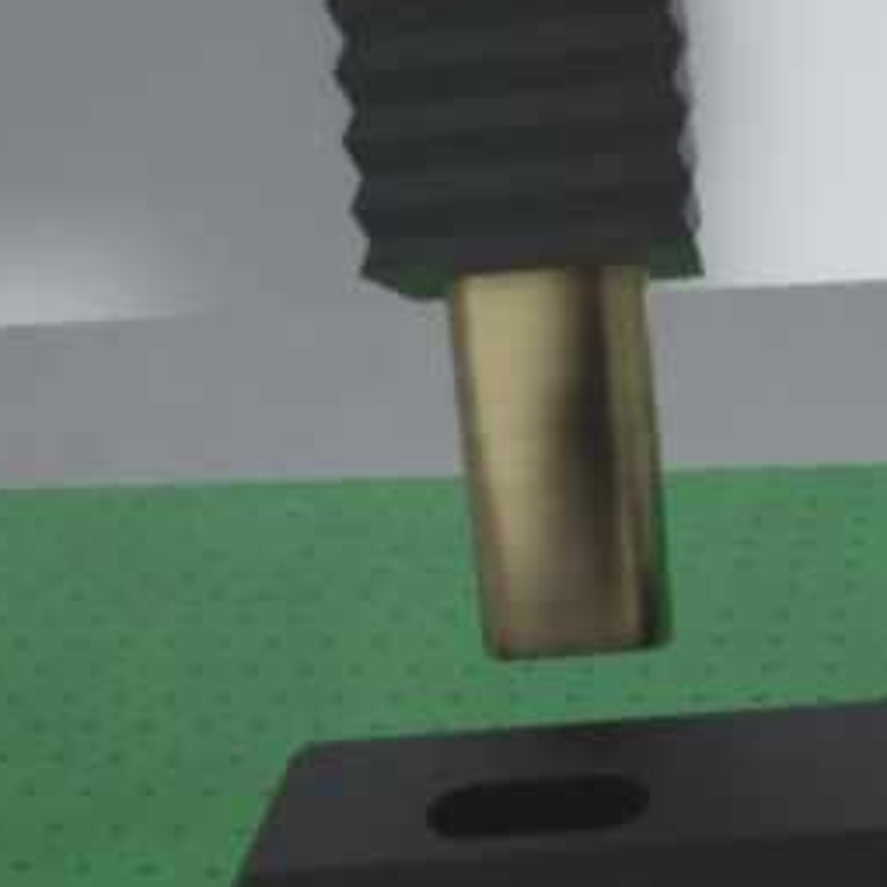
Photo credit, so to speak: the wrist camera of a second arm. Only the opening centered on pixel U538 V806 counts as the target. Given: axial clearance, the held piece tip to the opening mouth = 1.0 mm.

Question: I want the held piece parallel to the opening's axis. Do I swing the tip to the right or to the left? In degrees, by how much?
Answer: right, 3°
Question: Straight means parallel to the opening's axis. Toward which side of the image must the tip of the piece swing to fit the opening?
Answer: Right
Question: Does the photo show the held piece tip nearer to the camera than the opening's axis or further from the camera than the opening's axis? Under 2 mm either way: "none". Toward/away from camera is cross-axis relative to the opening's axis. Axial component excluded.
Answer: further
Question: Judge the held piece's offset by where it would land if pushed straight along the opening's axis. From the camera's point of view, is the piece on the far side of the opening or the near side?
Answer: The far side
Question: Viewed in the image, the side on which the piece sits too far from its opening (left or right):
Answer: Right
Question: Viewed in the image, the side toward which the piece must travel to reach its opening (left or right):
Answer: Left
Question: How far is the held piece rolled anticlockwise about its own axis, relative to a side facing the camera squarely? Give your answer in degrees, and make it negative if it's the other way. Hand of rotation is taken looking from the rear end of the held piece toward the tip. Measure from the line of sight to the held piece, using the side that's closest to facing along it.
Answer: -7
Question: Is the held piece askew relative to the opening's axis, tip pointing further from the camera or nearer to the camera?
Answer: nearer
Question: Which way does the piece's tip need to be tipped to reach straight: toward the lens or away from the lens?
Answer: Away from the lens, by 17°.
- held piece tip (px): (579,651)
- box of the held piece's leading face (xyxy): [489, 641, 669, 660]
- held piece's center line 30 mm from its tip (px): (529,115)
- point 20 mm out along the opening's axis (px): (477,425)
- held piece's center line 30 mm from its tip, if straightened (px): (507,107)
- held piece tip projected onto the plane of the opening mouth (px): (581,665)
